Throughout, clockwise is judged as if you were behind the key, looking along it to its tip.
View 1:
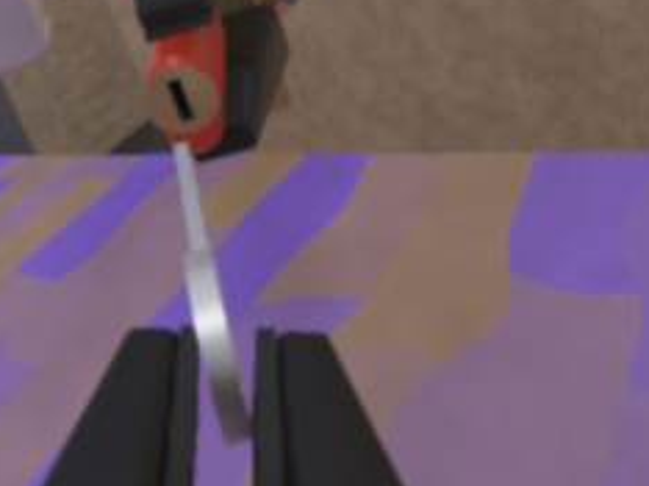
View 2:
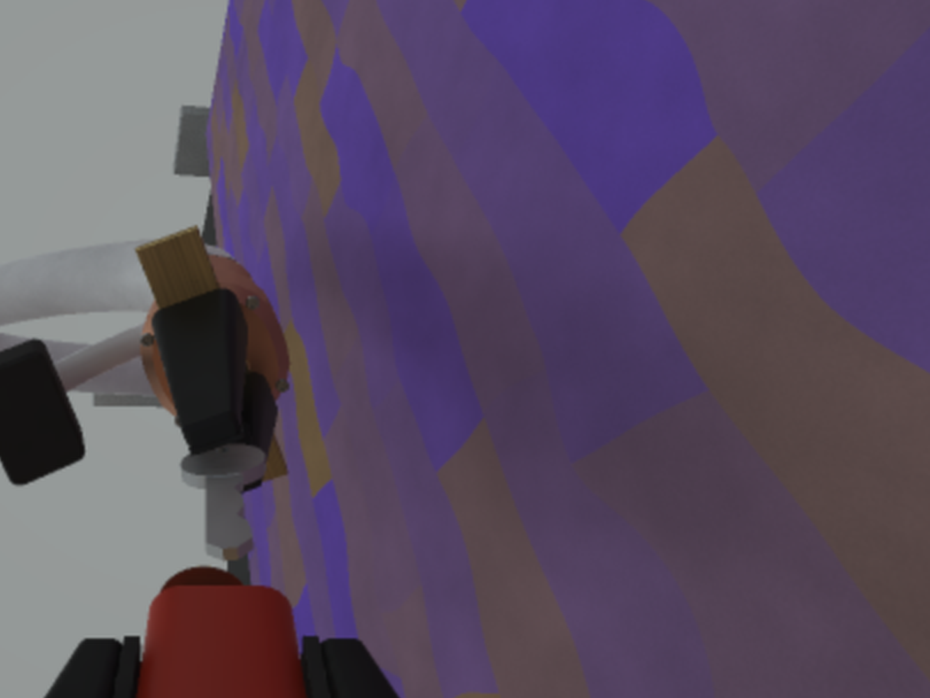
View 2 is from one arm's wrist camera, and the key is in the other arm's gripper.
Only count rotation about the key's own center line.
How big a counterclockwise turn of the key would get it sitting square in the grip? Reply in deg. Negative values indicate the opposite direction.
-14
